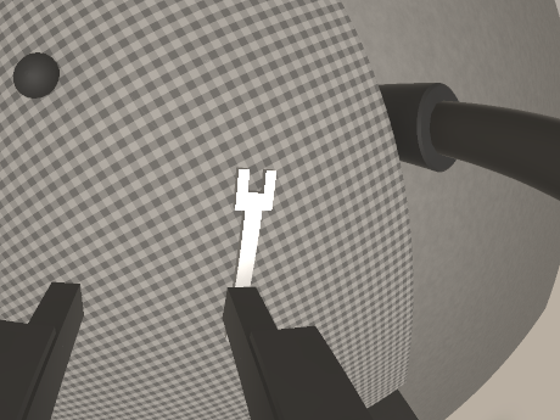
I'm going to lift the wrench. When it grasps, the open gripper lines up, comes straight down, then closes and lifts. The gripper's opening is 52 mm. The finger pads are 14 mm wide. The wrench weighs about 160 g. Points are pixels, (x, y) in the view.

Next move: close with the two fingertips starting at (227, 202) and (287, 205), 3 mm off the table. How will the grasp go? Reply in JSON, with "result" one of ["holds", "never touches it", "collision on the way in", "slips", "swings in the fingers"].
{"result": "holds"}
